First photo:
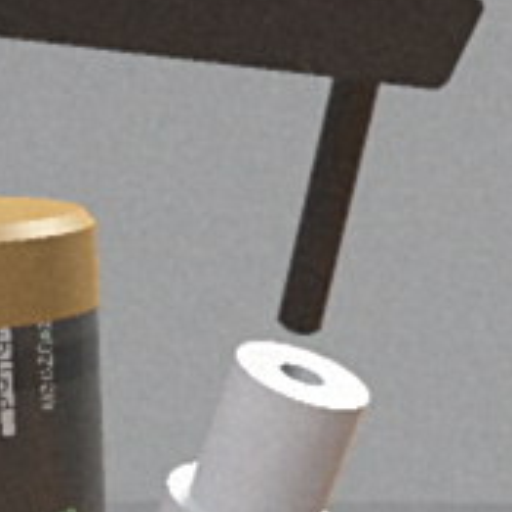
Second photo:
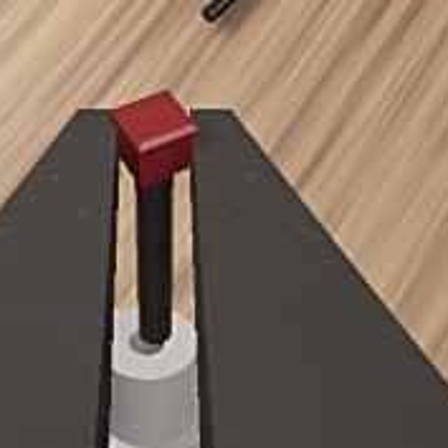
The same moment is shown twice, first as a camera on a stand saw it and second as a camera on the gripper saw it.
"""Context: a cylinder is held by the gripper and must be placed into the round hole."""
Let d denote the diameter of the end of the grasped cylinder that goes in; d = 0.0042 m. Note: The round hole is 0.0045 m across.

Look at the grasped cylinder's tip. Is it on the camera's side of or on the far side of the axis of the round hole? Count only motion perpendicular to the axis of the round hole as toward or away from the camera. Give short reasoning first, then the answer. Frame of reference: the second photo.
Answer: The second photo: leading end at x=155, y=333, round hole at x=147, y=341
The first photo: leading end at x=298, y=327, round hole at x=302, y=374
Let g be the gap along the axis, d the offset away from the second photo's camera, and s the offset to the right in the second photo
s ≈ 1.0 mm
In the second photo it looks 1.1 mm out along the axis: 0.67 g + 0.74 d = 1.1
In the first photo it looks 3.9 mm out along the axis: 0.94 g + 0.21 d - 0.26 s = 3.9
Solving: g = 5.1 mm, d = -3.2 mm
Answer: camera's side
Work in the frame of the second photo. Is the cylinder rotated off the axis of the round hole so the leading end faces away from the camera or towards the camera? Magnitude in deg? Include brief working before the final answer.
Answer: Leading end at x=155, y=333
30 mm back along its center line: x=154, y=170
If it were straight, that would be at x=154, y=144
The difference has a component of 24.5 px towards the camera
At about 5.88 px/mm, that's 24.5 / 5.88 = 4.2 mm
Its rear end leans asin(4.2 / 30) = 8° that way, so its leading end points away from the camera
Answer: 8 degrees away
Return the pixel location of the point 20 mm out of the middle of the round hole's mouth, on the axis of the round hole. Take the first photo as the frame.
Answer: x=376, y=176
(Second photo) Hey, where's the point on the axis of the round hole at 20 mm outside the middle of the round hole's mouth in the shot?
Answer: x=146, y=227
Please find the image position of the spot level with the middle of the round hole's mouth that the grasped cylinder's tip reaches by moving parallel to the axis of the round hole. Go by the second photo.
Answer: x=155, y=359
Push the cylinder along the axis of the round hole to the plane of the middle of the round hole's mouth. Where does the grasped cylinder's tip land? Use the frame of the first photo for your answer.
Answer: x=279, y=377
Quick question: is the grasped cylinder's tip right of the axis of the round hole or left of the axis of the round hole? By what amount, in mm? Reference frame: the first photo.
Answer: 1.9 mm left
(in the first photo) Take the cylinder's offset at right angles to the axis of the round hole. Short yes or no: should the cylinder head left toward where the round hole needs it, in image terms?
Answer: No
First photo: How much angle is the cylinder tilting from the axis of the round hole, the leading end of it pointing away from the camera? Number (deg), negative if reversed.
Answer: 5
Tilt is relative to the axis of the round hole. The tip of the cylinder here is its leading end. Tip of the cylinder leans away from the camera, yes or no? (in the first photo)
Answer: Yes
